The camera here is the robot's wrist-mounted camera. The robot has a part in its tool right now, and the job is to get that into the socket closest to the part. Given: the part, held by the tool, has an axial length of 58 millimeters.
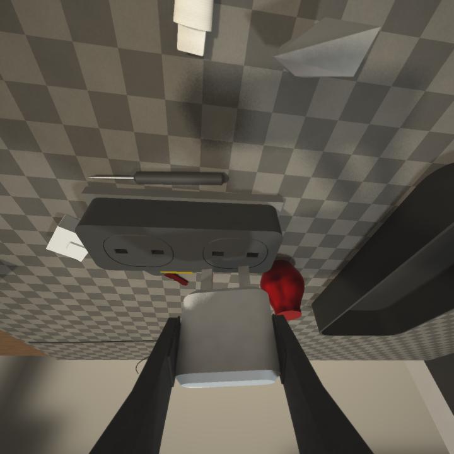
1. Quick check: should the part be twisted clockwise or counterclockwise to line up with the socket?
clockwise
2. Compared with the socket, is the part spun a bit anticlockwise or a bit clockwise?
anticlockwise
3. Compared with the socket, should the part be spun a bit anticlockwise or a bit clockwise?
clockwise
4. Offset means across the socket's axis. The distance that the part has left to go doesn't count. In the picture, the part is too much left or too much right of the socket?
Too much left
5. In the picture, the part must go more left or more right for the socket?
More right
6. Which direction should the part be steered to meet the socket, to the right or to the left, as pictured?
It should be steered to the right.
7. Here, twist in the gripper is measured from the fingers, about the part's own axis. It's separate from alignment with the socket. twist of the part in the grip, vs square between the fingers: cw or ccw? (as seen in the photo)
ccw
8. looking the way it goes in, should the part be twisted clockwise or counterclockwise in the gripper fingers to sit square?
clockwise
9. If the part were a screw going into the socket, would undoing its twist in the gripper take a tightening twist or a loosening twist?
It would take a tightening twist of 7 degrees.
